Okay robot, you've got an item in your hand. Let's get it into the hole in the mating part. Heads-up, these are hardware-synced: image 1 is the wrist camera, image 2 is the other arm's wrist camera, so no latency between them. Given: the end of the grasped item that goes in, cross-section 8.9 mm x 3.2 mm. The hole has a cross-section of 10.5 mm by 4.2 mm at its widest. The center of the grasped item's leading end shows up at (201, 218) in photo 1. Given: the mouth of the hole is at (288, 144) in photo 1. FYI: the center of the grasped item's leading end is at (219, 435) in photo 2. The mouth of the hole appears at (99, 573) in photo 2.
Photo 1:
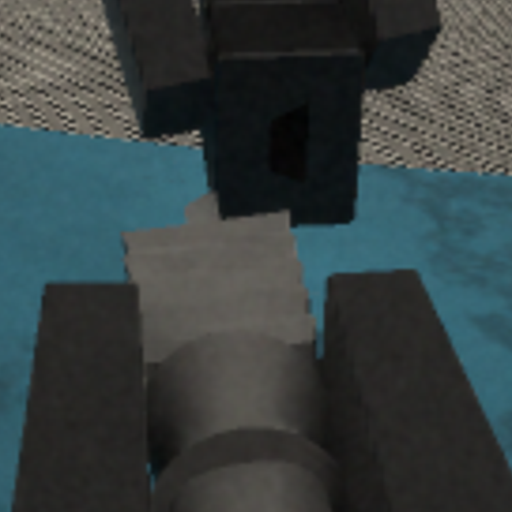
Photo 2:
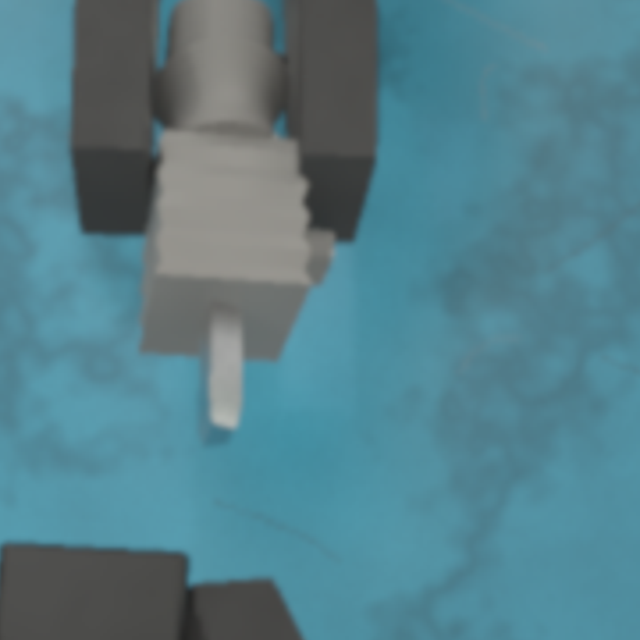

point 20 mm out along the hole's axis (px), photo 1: (315, 244)
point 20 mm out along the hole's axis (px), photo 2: (113, 372)
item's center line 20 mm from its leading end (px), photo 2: (220, 254)
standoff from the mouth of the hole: 14.0 mm
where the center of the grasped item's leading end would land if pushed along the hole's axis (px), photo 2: (214, 579)
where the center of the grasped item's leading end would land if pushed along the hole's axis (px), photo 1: (192, 150)
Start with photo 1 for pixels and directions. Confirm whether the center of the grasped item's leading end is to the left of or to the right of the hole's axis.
left
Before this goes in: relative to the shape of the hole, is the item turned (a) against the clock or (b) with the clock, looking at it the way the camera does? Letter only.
a
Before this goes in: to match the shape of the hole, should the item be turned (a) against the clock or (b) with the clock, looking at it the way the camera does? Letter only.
b
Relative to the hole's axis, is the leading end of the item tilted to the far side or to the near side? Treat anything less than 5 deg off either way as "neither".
neither
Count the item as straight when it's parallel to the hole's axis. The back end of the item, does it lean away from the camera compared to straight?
Yes
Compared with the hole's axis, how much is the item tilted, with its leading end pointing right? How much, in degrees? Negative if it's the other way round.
0
